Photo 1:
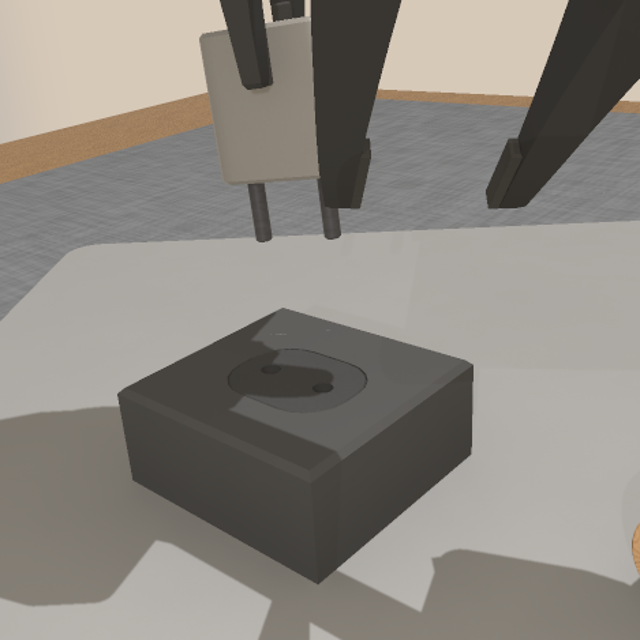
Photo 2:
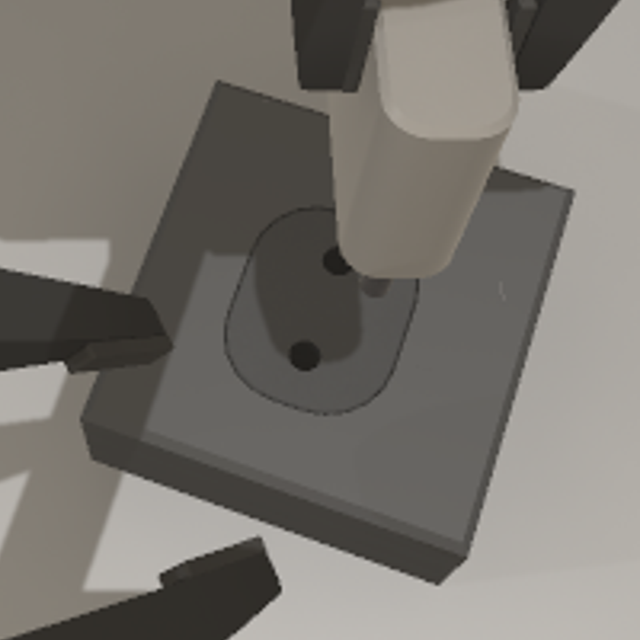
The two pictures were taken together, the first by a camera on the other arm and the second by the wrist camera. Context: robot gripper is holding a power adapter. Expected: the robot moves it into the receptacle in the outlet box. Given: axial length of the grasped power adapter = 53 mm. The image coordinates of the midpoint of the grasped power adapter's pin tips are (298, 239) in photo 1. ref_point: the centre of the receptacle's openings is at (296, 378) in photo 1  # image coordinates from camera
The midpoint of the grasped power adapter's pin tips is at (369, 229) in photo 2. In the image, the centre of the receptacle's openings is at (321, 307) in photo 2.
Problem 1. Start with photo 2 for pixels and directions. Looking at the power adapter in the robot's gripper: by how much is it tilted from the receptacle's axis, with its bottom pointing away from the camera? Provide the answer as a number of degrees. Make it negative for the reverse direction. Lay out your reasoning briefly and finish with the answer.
Bottom at (369, 229)
50 mm back along its center line: (435, 25)
If it were straight, that would be at (419, 57)
The difference has a component of 35.8 px further from the camera
At about 7.41 px/mm, that's 35.8 / 7.41 = 4.8 mm
Its tail end leans asin(4.8 / 50) = 6° that way, so its bottom points nearer to the camera
Answer: -6
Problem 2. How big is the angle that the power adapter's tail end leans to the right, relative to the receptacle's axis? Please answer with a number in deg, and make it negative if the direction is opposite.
1
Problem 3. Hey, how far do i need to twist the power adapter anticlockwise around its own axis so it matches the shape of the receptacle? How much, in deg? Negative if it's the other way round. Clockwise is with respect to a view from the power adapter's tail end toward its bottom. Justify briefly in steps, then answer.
Across its bottom, its midline runs from (355, 229) to (383, 229)
Matched to the receptacle, that would run from (355, 225) to (382, 233)
So it's rolled about 21° anticlockwise
Answer: -21
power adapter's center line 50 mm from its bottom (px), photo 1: (270, 36)
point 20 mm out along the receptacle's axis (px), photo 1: (291, 312)
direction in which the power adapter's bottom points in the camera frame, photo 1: [0.15, 0.93, 0.34]
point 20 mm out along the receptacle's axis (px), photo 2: (332, 265)
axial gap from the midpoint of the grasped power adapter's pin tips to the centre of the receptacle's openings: 39.2 mm
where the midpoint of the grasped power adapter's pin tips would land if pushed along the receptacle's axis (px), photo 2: (343, 318)
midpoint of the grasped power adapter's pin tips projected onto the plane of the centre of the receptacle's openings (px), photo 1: (307, 373)
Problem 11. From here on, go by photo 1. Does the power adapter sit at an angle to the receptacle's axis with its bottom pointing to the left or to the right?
right
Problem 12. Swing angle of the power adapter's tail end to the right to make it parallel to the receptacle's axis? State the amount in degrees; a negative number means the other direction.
4
